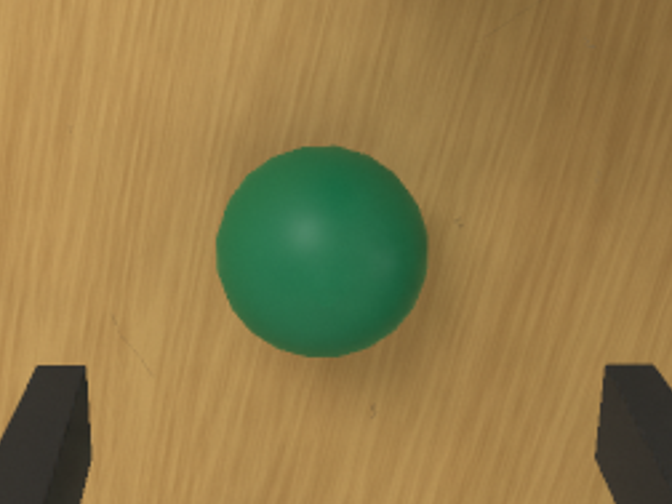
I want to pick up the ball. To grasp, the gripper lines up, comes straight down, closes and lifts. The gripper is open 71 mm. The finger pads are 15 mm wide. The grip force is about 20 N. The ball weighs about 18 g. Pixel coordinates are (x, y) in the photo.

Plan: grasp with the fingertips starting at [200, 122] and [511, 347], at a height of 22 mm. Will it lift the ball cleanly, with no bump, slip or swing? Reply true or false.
true
